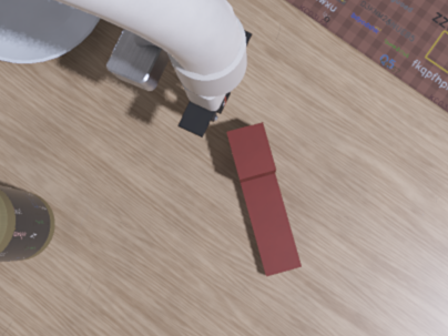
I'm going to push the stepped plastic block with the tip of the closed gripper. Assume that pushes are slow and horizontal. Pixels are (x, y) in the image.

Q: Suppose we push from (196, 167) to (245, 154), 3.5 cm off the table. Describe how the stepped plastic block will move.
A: It slides, and turns clockwise by about 15° (seen from above).
